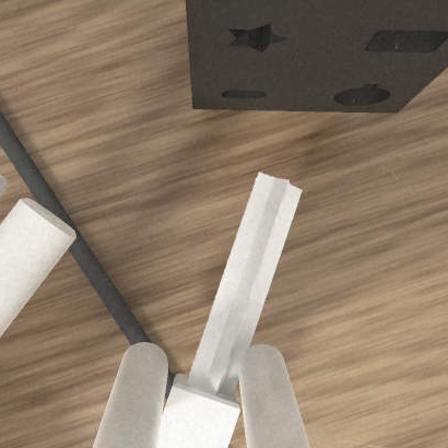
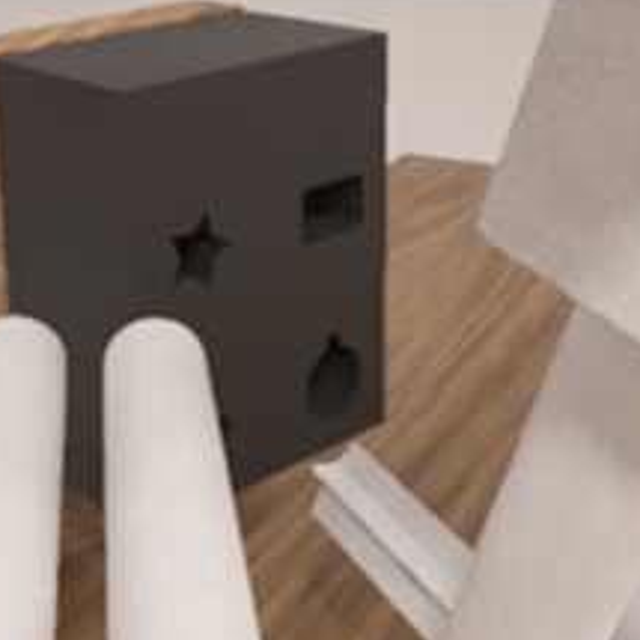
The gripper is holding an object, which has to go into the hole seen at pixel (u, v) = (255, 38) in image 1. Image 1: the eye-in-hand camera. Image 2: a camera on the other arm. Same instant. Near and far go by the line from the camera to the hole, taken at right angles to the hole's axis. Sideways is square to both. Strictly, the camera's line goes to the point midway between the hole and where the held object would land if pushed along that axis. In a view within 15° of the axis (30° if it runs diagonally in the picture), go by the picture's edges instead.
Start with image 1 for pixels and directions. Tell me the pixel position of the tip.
(277, 181)

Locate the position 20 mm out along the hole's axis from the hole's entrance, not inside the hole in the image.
(254, 127)

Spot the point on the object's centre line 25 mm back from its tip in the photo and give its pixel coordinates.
(249, 263)

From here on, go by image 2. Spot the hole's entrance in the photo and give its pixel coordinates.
(198, 253)

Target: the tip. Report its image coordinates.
(342, 480)

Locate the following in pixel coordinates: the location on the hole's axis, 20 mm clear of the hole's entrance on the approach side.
(278, 284)

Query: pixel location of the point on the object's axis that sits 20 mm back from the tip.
(403, 543)

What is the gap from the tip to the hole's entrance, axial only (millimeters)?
24.5

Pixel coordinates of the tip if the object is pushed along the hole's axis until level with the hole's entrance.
(245, 428)

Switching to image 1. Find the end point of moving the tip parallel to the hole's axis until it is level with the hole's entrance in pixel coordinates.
(278, 97)

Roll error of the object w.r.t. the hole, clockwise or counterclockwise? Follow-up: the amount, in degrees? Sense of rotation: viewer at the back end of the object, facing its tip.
0.0°

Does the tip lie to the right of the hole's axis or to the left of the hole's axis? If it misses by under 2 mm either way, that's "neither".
right

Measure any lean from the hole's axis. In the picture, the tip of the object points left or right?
right

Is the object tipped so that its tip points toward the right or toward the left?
Its tip points toward the right.

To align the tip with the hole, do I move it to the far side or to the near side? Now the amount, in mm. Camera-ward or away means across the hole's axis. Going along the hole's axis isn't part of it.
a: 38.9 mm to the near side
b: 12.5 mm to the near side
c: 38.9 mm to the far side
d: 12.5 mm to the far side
a

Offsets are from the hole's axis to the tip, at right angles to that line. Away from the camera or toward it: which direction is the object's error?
Away from the camera.
